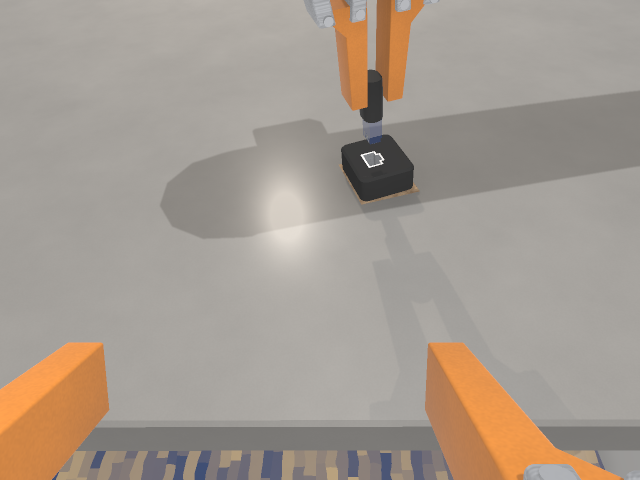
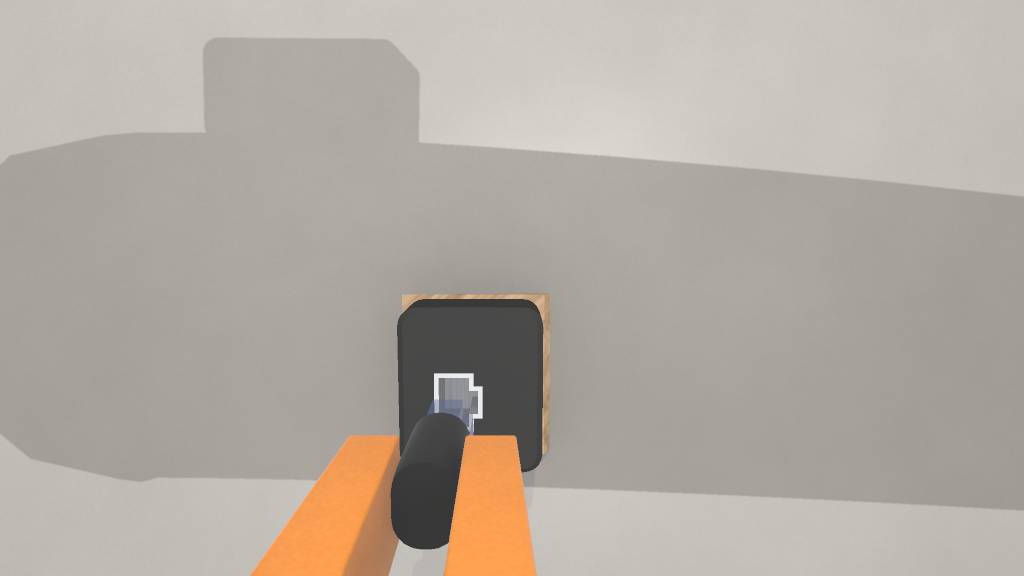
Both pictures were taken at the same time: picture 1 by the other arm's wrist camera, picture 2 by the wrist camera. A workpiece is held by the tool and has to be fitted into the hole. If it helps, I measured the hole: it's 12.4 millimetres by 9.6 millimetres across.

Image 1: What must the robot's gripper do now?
It's lined up and straight, so push it straight in.

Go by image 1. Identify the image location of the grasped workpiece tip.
(371, 138)

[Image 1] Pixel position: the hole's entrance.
(371, 159)

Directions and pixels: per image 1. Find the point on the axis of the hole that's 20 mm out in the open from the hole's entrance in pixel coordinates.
(371, 132)

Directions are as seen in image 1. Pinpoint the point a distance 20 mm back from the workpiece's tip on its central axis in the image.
(371, 108)

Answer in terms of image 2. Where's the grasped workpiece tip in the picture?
(448, 424)

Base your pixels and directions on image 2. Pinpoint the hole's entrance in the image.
(453, 402)

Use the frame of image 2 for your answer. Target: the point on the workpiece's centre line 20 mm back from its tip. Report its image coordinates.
(438, 459)

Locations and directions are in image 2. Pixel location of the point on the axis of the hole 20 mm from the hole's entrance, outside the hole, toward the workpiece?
(446, 430)

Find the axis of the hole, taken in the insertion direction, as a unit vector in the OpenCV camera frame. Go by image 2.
[0.00, -0.12, 0.99]

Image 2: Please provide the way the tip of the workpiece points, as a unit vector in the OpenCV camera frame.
[0.00, -0.12, 0.99]

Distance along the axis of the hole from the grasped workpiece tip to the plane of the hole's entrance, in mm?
15.7 mm

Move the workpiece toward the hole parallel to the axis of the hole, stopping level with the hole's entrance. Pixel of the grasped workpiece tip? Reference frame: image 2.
(454, 403)

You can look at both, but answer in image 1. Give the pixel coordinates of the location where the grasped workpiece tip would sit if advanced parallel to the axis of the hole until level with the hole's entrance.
(372, 159)

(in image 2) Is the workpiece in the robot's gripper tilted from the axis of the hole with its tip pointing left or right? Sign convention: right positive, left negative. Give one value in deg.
0
